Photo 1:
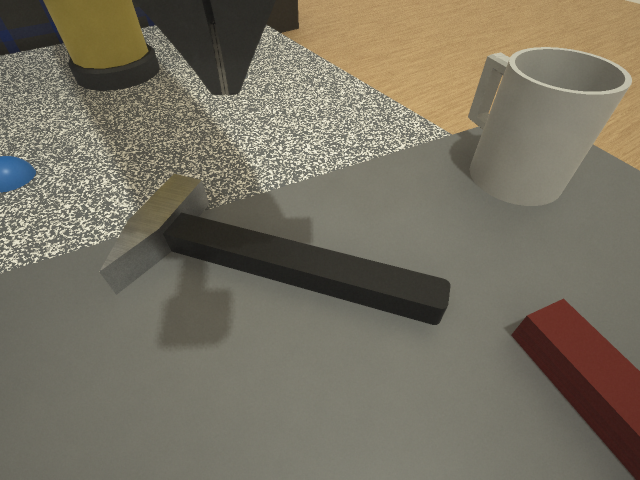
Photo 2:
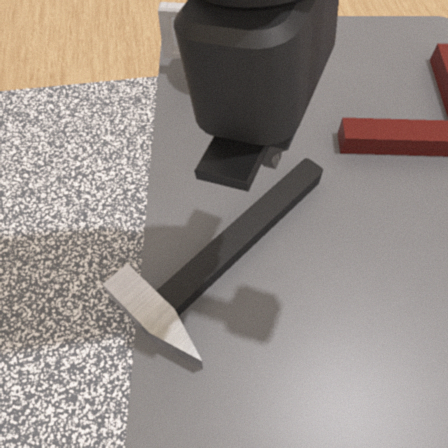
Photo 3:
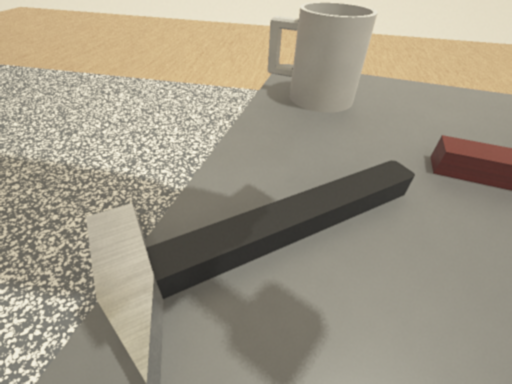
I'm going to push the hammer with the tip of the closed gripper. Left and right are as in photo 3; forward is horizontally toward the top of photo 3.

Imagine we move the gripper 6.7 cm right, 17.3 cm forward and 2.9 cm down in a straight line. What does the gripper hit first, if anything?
Nothing
